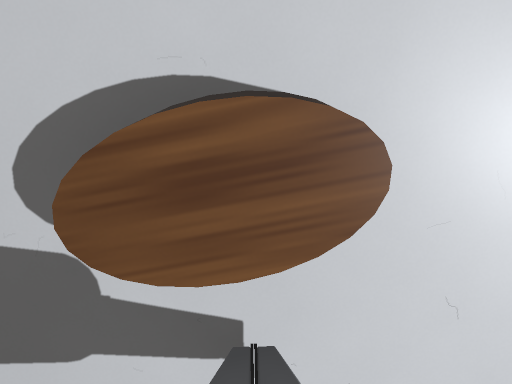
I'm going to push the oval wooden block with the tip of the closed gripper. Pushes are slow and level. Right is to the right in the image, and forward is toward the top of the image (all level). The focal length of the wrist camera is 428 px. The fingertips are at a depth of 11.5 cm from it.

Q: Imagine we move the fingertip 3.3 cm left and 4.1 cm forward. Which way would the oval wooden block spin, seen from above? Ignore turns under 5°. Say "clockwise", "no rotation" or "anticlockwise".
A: clockwise

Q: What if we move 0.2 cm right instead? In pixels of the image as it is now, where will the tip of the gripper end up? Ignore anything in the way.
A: (263, 363)
